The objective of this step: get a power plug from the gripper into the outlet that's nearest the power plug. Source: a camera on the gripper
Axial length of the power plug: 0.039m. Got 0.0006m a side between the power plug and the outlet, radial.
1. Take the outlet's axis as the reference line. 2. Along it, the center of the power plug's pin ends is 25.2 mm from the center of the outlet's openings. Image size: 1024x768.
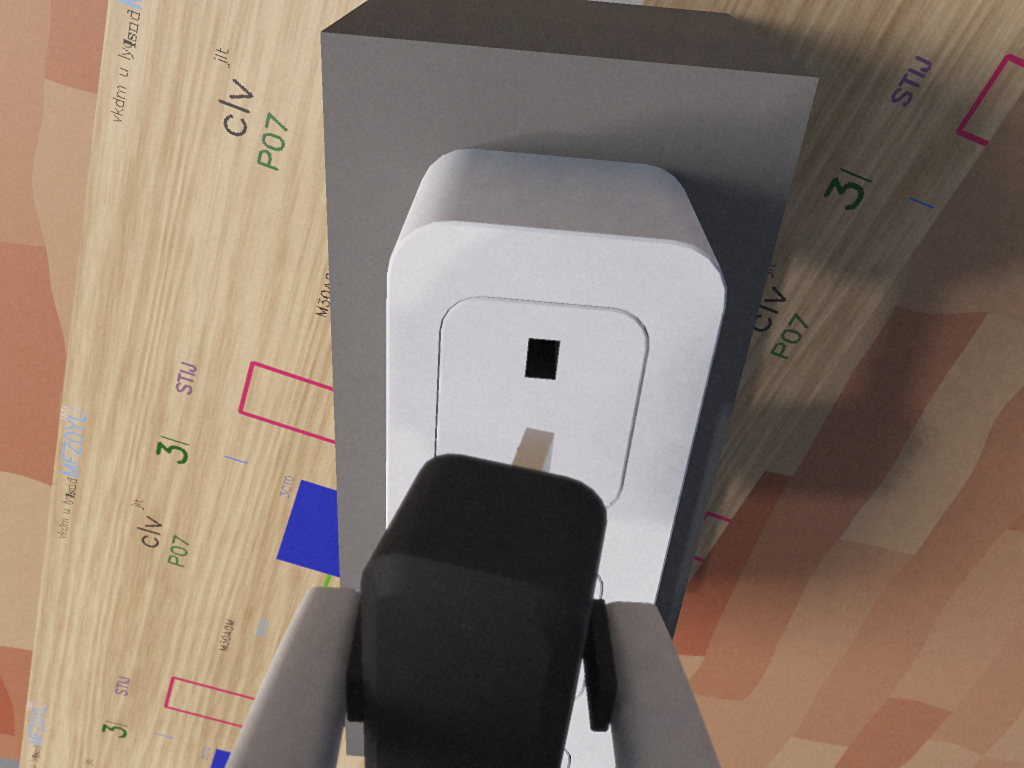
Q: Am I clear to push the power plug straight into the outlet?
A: No. Swing the power plug's back end 12 degrees to the right, pivoting on its leading end. Then guide it straight in.
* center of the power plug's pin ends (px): (531, 507)
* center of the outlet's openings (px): (535, 414)
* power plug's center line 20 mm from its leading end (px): (498, 605)
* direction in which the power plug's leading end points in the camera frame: [0.23, -0.49, 0.84]
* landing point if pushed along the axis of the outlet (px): (533, 413)
